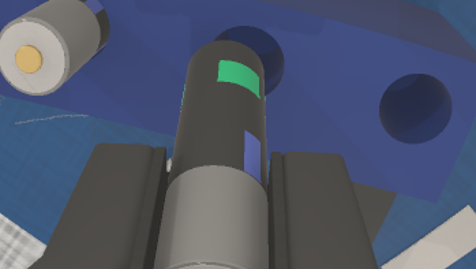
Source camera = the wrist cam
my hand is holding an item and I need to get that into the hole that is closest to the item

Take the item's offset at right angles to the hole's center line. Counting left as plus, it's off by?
3 mm
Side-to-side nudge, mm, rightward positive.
3 mm
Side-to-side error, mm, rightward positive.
-3 mm
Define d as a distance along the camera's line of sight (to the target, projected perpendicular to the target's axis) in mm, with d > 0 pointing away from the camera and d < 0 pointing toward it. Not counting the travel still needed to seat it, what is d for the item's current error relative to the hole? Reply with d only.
1
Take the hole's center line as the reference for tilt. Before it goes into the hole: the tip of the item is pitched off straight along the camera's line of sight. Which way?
Toward the lens
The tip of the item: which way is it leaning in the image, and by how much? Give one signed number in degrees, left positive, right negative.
8°
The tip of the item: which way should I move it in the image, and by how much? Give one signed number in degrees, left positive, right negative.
-8°
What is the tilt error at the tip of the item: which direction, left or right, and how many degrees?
Left, 8°
